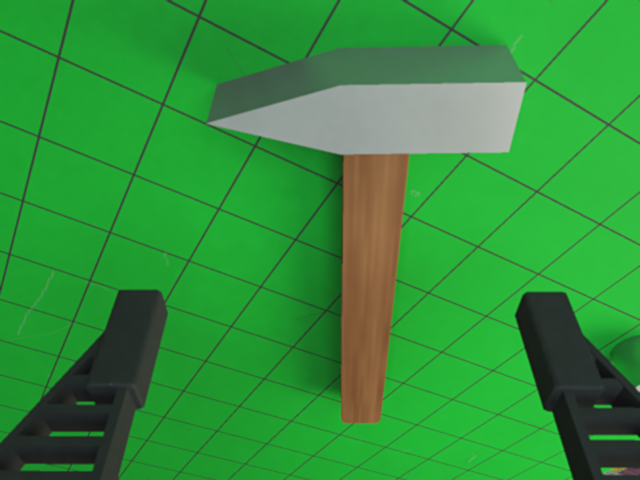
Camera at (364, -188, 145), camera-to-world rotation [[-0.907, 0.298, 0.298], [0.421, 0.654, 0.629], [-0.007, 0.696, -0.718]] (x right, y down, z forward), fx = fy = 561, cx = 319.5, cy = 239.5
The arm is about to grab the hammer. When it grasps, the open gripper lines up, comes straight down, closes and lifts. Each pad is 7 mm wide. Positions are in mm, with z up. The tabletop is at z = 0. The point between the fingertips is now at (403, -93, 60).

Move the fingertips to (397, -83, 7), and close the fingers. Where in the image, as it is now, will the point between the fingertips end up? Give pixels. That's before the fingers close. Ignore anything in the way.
(370, 183)

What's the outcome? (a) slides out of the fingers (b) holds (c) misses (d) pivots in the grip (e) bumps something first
b

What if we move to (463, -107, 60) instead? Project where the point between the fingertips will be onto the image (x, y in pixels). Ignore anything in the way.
(102, 333)

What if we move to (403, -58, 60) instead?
(391, 377)

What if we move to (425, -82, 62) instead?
(282, 355)

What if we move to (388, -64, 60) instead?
(442, 352)

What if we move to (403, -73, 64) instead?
(372, 361)

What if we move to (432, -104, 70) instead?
(203, 340)

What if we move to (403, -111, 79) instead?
(306, 325)

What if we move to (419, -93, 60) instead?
(284, 319)
